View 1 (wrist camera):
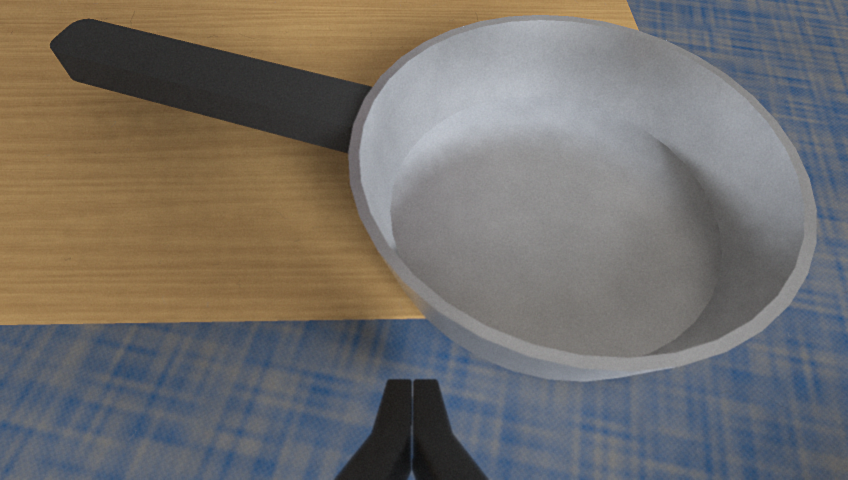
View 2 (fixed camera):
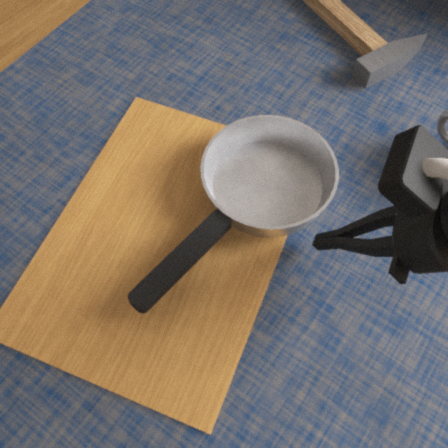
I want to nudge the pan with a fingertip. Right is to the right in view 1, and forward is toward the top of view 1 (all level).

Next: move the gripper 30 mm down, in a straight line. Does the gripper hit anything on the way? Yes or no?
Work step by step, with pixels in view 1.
Path of the gripper's tip: [412, 397] to [412, 424]
Height above the table: 15 mm to -15 mm
After 12 mm, a finger hits the table at [408, 425].
Answer: Yes

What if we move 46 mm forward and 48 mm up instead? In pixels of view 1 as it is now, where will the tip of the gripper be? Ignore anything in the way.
[415, 156]

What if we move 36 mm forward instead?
[413, 283]

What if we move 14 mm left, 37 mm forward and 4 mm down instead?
[369, 286]
